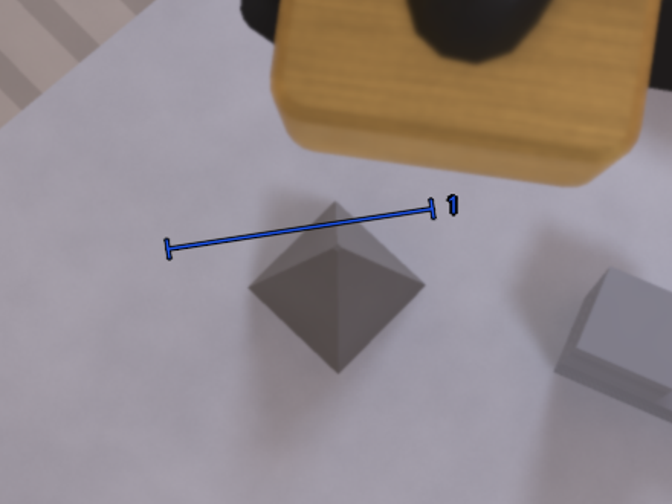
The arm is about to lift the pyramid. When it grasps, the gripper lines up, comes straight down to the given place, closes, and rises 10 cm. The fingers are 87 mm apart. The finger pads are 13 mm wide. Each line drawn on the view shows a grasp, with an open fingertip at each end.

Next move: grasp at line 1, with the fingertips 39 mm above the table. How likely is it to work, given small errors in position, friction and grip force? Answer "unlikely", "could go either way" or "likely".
unlikely
